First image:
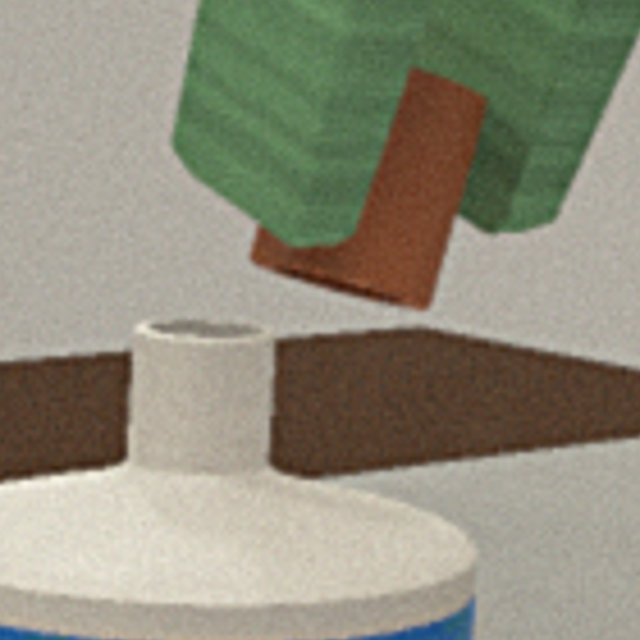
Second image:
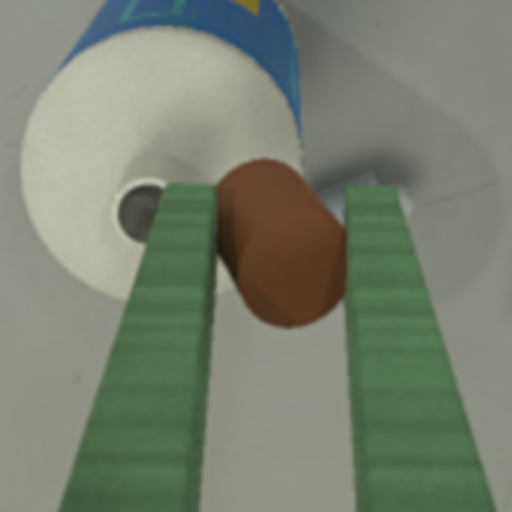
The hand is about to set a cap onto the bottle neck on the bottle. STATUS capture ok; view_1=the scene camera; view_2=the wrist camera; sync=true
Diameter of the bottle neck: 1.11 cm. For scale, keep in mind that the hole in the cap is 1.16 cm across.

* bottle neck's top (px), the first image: (205, 329)
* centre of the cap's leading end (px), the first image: (339, 285)
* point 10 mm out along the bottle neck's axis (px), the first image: (213, 205)
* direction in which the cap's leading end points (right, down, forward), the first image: [-0.25, 0.95, -0.17]
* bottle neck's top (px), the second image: (148, 214)
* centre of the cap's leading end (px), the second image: (258, 211)
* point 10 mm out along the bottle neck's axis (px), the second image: (139, 244)
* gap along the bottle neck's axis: 2.4 mm
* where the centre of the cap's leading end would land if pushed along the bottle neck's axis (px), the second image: (258, 204)
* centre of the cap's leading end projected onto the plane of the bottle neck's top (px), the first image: (337, 314)

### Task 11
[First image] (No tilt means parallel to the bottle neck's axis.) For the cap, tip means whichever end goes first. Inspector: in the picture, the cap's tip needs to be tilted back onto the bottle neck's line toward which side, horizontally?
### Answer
Right

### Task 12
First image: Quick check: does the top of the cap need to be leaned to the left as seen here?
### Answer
Yes.

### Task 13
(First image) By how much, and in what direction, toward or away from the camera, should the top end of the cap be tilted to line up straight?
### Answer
12.1° toward the camera

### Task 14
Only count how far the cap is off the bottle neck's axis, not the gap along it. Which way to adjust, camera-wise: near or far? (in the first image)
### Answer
Near.
